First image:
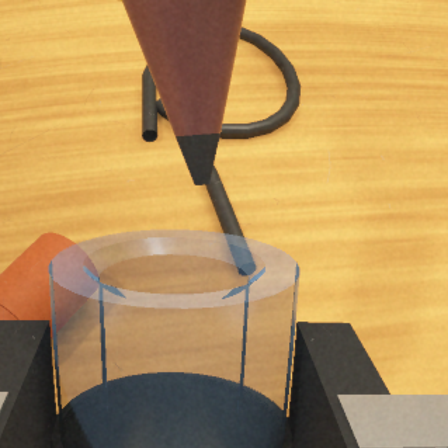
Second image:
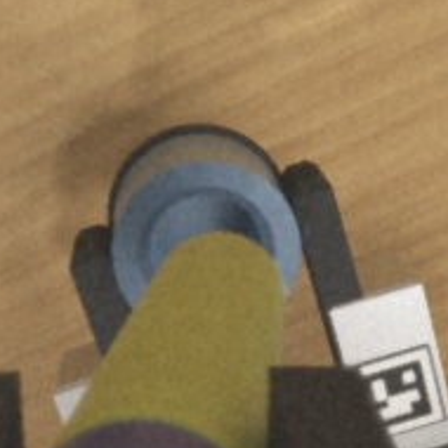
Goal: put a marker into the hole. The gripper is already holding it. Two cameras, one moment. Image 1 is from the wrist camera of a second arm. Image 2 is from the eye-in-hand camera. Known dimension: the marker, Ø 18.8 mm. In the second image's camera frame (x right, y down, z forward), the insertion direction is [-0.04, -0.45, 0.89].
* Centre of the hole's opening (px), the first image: (174, 262)
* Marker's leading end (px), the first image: (202, 184)
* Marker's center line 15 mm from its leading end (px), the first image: (191, 66)
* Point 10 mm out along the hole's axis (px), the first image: (175, 186)
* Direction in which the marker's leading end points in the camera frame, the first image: [0.09, 0.94, 0.33]
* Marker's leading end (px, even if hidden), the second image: (229, 263)
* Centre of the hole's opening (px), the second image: (206, 253)
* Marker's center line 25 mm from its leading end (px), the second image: (219, 296)
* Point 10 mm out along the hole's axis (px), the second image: (210, 270)
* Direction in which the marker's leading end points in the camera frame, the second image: [0.09, -0.36, 0.93]
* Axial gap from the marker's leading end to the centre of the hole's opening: 10.3 mm
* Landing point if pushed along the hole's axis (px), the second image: (225, 245)
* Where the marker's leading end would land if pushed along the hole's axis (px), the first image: (200, 261)

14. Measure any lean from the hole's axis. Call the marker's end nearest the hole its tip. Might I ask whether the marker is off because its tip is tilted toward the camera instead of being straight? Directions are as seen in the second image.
No

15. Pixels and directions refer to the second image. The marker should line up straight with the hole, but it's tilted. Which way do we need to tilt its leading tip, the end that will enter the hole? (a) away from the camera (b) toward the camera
b

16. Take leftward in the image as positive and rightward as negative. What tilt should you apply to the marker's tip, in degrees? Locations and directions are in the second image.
6°

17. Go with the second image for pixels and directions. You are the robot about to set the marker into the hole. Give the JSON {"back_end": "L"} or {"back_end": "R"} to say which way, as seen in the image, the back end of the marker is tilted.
{"back_end": "L"}

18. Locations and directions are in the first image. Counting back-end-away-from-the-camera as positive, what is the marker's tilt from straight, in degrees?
8 degrees

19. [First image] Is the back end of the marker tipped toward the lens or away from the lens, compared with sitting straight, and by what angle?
Away from the lens, 8°

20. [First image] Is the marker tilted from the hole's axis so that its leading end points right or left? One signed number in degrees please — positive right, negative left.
6

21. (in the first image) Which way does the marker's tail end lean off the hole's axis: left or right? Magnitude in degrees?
6° left
